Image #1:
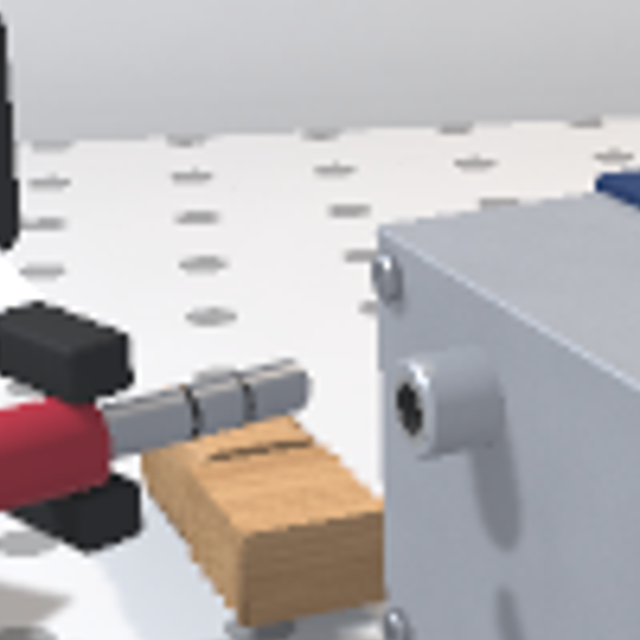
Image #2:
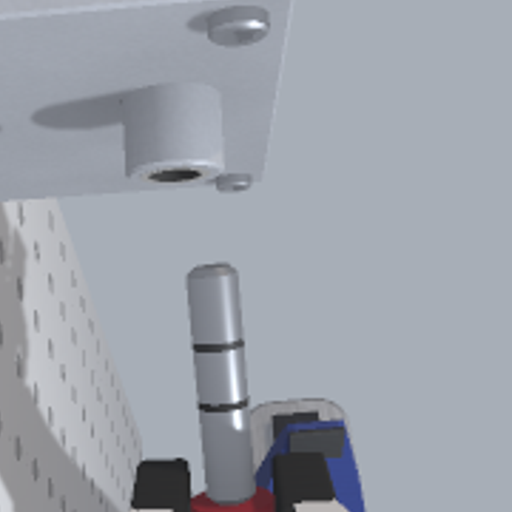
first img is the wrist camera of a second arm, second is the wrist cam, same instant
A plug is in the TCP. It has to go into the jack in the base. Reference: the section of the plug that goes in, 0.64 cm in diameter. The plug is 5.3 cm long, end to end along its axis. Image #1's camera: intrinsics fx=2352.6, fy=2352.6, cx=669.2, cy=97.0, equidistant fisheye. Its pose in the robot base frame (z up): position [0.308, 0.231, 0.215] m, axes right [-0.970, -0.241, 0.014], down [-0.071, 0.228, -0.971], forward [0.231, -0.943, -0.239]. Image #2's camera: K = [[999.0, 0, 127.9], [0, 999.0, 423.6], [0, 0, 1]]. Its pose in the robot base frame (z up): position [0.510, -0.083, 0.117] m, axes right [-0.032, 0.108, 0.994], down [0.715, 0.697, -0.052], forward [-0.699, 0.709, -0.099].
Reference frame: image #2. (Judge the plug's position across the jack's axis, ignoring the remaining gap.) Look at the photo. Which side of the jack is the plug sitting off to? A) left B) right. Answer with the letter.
B
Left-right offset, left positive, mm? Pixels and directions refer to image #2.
-3.8 mm
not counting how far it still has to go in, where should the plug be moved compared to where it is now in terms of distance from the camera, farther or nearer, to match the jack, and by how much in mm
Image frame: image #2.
farther, 4.6 mm
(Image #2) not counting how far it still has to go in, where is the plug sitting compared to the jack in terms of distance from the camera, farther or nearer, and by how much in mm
nearer, 4.6 mm
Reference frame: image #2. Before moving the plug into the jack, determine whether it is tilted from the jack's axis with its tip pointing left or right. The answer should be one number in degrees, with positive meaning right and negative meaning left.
-2
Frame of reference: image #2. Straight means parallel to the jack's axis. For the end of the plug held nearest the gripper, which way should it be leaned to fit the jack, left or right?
left
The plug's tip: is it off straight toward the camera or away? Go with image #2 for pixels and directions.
Toward, by 14°.
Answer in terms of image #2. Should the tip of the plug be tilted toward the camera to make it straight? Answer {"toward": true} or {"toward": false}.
{"toward": false}
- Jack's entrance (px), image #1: (409, 409)
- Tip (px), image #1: (299, 384)
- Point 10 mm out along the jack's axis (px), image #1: (333, 424)
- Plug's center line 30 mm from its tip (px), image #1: (86, 438)
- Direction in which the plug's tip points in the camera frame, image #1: [0.69, -0.13, 0.71]
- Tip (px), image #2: (211, 266)
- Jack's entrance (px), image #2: (174, 175)
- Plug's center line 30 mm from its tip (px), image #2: (231, 499)
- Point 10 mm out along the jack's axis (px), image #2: (179, 255)
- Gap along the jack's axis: 12.3 mm
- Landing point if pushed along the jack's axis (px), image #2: (205, 164)
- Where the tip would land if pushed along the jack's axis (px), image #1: (392, 367)
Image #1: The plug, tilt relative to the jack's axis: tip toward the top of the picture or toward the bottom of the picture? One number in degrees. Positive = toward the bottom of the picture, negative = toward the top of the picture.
-4
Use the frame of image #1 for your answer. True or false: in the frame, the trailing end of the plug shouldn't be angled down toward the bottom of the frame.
True
